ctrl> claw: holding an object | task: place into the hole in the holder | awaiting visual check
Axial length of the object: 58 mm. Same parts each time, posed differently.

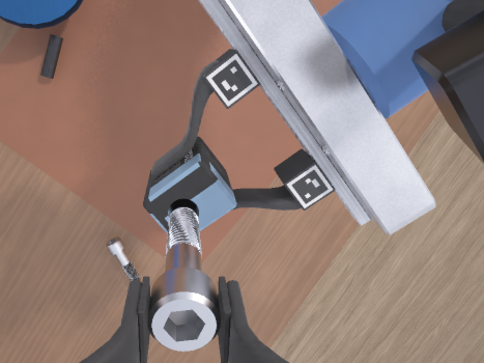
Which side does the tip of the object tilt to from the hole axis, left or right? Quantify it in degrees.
0°
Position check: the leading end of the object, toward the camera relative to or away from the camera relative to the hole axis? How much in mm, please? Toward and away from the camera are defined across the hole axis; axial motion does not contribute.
toward, 3.7 mm
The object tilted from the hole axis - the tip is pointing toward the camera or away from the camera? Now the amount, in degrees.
0°

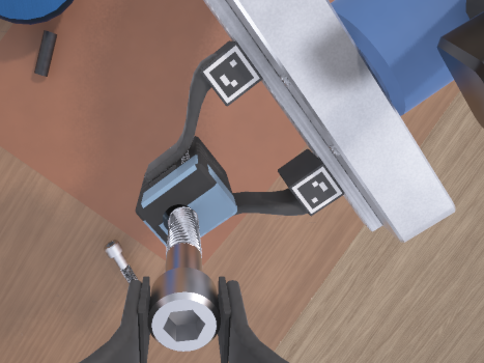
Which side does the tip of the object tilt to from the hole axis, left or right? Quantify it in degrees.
0°
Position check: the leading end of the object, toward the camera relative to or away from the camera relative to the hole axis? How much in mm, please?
toward, 0.5 mm
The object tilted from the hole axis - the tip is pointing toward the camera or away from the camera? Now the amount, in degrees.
0°

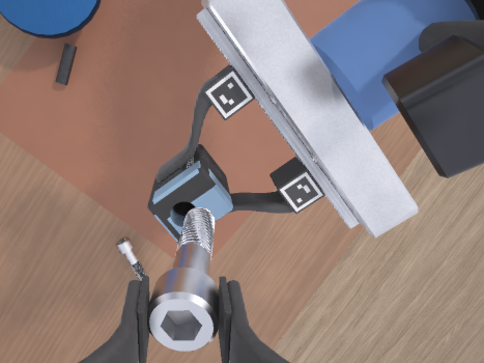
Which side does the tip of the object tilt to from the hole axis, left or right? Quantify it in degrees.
right, 5°
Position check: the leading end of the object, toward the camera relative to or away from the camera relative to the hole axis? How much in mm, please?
toward, 11.7 mm
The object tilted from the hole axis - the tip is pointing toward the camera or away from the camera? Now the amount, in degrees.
0°
